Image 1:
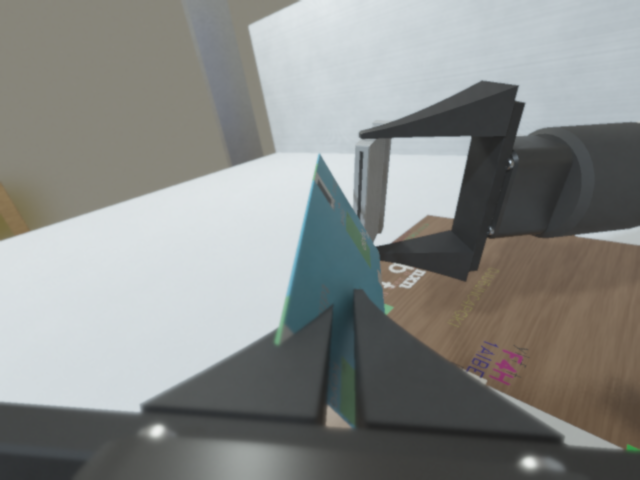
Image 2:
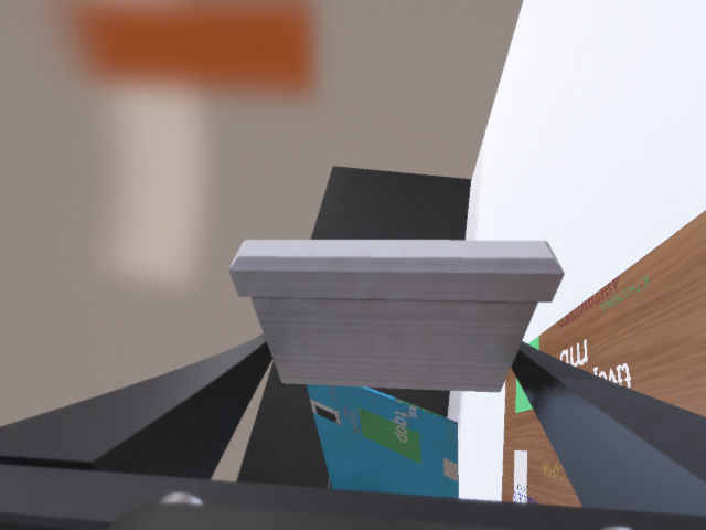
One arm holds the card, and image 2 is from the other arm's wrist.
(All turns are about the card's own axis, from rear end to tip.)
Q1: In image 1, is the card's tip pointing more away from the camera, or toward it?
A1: away

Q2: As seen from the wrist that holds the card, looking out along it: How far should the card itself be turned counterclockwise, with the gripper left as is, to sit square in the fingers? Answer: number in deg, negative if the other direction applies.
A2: -29

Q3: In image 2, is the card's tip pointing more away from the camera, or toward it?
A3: toward
